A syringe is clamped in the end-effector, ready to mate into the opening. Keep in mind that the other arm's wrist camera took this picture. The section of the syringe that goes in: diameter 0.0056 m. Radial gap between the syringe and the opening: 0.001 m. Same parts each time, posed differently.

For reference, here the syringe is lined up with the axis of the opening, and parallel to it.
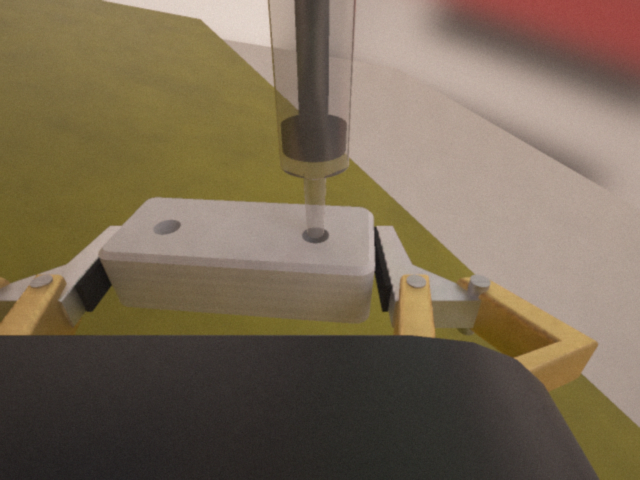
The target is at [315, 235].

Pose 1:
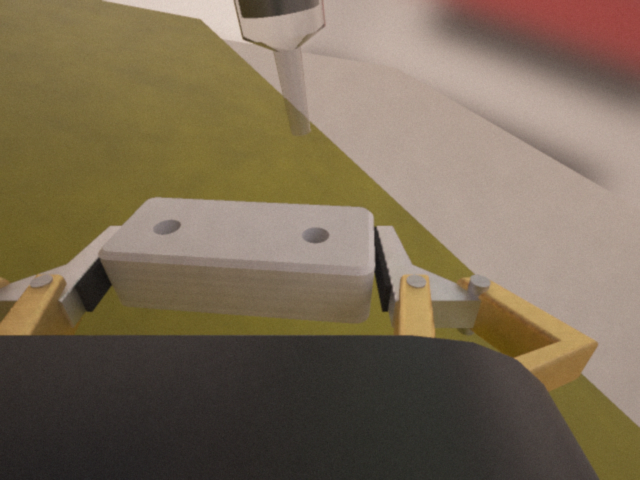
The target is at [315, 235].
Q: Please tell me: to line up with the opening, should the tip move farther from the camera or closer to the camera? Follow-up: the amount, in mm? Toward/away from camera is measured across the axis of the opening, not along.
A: Closer, 1.2 mm

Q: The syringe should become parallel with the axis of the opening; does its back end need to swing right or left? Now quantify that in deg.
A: Right, 7°
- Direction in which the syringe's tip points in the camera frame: [0.13, 0.77, 0.63]

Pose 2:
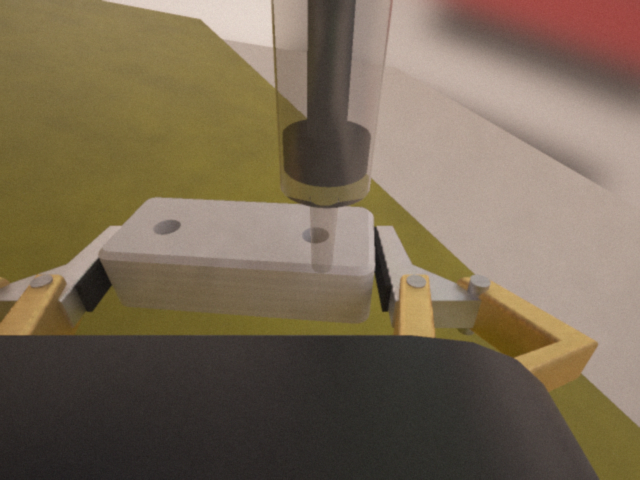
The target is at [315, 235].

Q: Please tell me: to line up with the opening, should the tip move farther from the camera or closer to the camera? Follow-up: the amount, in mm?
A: Farther, 20.3 mm

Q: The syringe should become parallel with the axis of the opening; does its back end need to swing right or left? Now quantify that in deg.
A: Left, 2°
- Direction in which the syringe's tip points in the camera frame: [-0.02, 0.78, 0.62]
